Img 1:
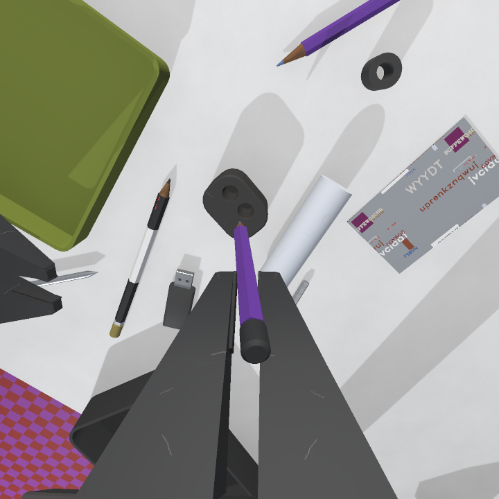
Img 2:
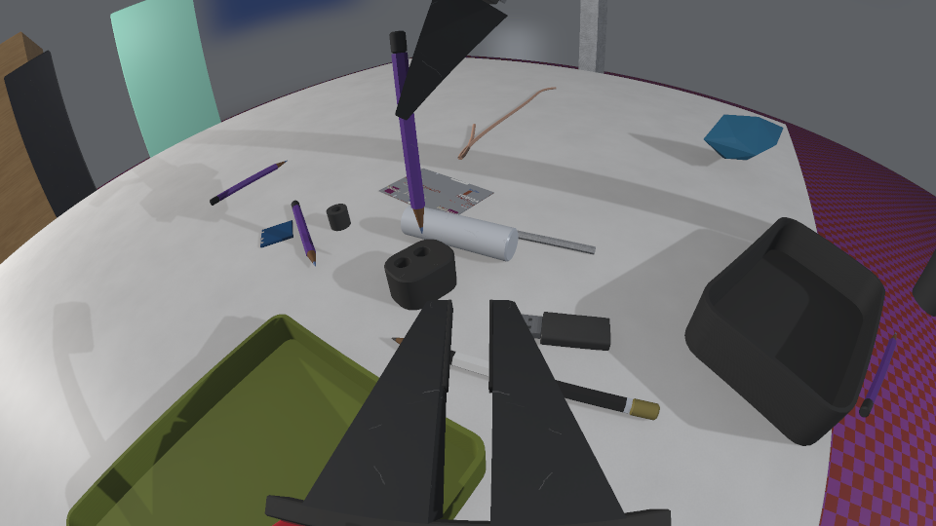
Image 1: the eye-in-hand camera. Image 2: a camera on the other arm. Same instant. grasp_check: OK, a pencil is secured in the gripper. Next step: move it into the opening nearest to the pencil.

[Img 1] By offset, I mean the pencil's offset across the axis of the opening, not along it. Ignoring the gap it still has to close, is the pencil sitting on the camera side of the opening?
No
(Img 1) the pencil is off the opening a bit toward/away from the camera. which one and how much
away, 2.6 mm
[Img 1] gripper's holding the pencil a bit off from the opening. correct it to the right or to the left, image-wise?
to the right
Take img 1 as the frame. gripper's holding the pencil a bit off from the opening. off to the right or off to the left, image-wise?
to the left
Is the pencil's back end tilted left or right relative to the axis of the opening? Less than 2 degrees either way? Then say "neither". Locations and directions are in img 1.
right
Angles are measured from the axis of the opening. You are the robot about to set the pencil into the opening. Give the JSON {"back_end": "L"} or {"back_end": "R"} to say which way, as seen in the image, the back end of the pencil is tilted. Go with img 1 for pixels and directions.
{"back_end": "R"}
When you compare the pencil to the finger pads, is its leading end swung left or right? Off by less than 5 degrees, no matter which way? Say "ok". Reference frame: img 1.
left
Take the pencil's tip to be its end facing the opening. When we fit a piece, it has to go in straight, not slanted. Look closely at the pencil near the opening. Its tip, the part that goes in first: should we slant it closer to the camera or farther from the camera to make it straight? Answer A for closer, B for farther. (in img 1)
A
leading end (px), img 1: (239, 222)
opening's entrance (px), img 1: (245, 211)
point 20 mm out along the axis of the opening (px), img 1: (243, 221)
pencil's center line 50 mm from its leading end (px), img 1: (244, 260)
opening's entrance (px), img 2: (421, 251)
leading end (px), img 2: (422, 233)
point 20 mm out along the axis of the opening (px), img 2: (417, 221)
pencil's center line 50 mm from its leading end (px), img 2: (409, 143)
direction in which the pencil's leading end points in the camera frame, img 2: [0.06, 0.84, 0.55]
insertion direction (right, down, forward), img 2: [0.04, 0.77, 0.64]
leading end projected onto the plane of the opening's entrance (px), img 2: (425, 253)
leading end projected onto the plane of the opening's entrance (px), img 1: (241, 214)
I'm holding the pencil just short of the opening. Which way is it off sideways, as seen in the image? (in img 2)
Right.
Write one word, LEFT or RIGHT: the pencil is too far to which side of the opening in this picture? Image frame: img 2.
RIGHT
